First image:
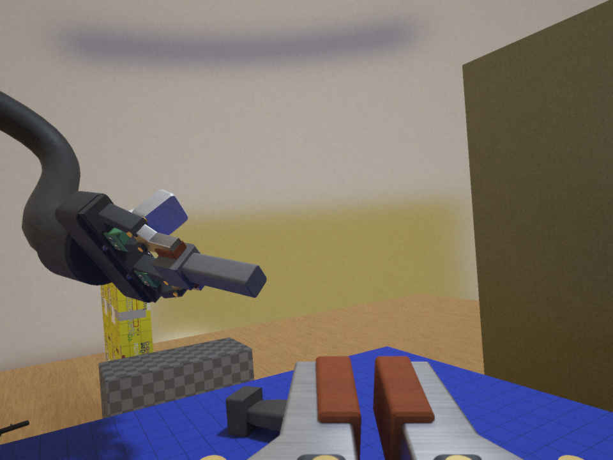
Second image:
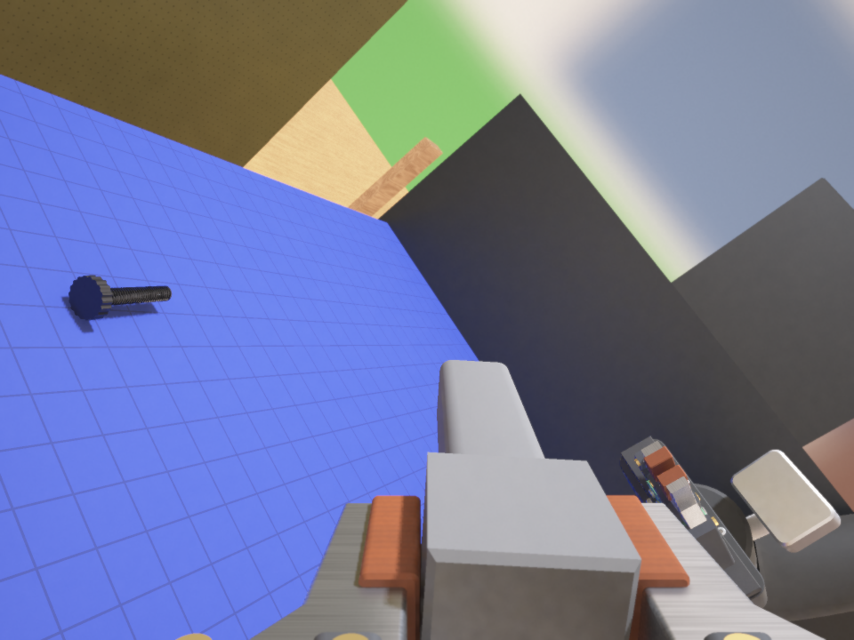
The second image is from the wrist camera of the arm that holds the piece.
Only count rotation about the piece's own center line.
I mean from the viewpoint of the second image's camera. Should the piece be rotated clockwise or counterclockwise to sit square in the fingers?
counterclockwise
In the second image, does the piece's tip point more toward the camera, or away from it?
away
